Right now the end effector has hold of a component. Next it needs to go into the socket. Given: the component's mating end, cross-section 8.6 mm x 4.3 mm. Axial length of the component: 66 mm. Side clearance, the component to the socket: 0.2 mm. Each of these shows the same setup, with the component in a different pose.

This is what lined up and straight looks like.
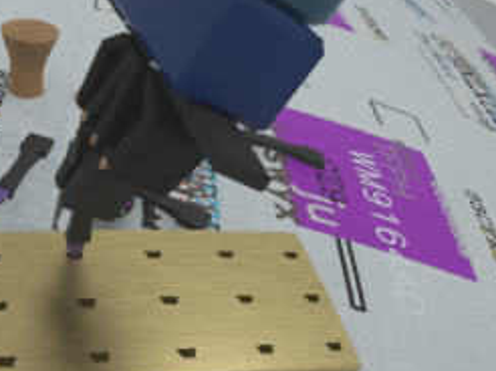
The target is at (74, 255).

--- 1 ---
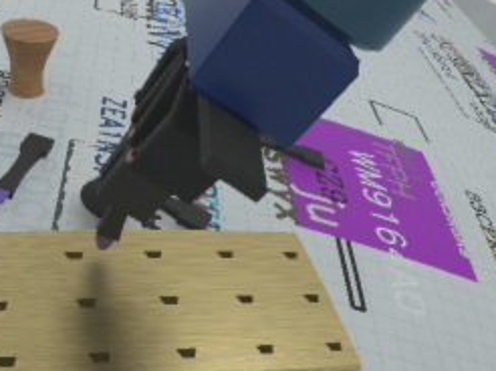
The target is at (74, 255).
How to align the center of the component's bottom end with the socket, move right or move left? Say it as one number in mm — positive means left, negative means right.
+11.0
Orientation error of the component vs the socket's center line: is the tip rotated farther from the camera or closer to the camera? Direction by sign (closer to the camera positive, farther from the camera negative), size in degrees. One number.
0
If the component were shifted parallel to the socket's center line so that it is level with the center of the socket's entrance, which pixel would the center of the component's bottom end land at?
(99, 255)

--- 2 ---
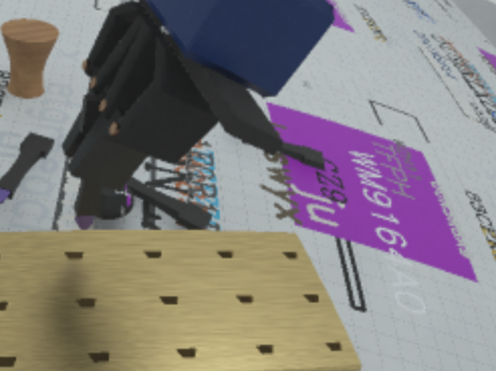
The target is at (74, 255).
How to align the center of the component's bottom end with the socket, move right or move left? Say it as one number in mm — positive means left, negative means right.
+1.8
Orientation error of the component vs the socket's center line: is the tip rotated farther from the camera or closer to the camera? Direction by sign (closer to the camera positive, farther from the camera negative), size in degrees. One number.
+2
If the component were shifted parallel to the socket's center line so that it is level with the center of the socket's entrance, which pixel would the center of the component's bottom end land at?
(80, 247)

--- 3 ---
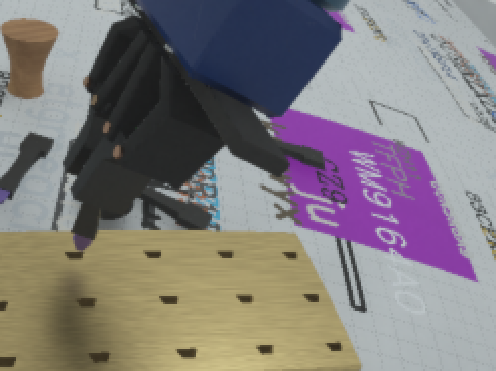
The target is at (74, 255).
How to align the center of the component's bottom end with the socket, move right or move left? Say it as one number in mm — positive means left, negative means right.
+1.5
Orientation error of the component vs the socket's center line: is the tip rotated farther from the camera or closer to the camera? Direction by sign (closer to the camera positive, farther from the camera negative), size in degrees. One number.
+4
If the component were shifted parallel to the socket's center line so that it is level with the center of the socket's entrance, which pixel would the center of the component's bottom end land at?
(76, 262)

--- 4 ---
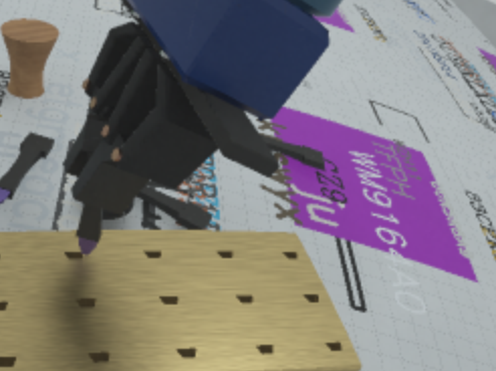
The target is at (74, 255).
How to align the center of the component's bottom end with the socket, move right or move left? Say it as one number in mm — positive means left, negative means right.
+4.7
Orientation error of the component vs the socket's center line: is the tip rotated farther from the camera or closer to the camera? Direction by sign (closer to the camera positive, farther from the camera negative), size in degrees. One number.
+8
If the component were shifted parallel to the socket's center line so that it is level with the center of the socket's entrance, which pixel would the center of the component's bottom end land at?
(84, 256)
